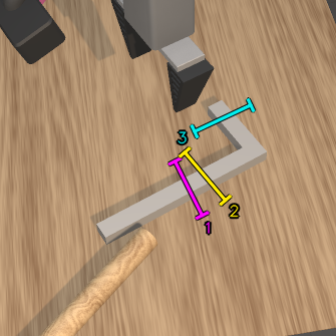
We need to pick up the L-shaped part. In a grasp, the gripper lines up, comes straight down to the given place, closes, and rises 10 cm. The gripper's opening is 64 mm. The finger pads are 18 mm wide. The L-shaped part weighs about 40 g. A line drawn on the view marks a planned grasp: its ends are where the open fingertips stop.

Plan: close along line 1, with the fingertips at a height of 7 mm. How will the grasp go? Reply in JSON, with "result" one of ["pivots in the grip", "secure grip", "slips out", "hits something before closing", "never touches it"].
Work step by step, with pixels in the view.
Open fingertips: (174, 161) and (202, 215)
Way in: clear.
The fingers overlap it by 5 mm from their tips.
Width at the pads: 19 mm
Once gripped, the pads press on it head-on.
Weight: about 40 g
Center of mass: (197, 173), 18 mm horizontally from the middle of where it's gripped
The pads can hold that.
Answer: {"result": "secure grip"}
